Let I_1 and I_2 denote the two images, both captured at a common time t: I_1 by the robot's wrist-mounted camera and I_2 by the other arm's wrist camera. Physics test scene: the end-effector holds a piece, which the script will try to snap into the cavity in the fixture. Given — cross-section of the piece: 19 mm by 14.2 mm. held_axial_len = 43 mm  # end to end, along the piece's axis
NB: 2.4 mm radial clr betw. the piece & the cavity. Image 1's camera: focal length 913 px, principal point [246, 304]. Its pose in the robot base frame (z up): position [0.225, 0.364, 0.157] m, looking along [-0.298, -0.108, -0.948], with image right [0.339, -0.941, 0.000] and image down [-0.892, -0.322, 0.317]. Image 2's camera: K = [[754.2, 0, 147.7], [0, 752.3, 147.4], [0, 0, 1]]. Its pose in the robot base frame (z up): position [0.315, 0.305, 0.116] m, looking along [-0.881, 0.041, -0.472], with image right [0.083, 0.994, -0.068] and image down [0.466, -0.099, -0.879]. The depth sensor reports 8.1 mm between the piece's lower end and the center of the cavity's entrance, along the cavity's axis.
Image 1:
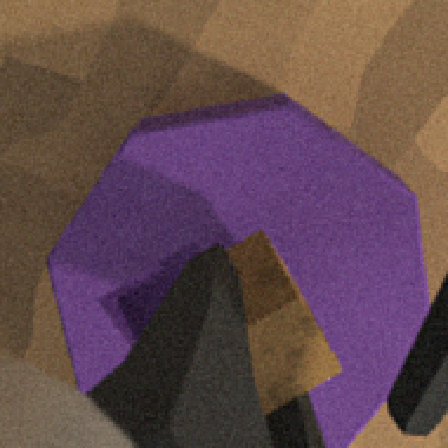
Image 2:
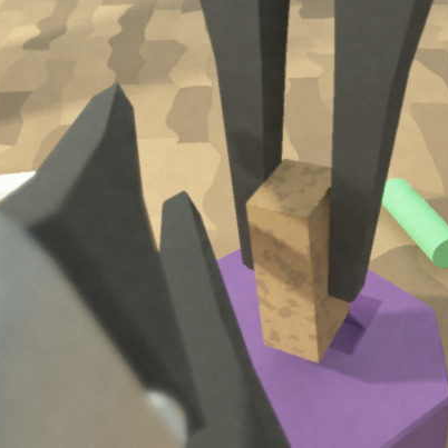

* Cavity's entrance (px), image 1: [170, 308]
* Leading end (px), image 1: [238, 282]
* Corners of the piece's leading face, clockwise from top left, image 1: [178, 278], [262, 227], [298, 286], [216, 335]
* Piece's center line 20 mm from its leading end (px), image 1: [250, 316]
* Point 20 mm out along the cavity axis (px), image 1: [162, 342]
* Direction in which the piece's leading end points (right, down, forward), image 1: [-0.11, -0.32, 0.94]
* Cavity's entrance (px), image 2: [333, 315]
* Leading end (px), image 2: [307, 327]
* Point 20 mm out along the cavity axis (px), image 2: [336, 255]
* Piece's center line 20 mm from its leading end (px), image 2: [301, 265]
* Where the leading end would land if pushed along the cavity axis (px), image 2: [306, 352]
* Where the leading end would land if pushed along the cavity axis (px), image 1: [239, 271]
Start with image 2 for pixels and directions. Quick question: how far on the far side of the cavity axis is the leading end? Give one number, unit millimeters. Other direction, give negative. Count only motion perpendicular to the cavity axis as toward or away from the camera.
-15
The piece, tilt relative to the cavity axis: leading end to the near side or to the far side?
Far side
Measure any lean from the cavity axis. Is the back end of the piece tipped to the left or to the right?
left
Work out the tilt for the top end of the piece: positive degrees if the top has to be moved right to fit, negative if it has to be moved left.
+5.1°
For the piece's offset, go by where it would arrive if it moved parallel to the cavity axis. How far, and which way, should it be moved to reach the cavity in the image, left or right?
6 mm right
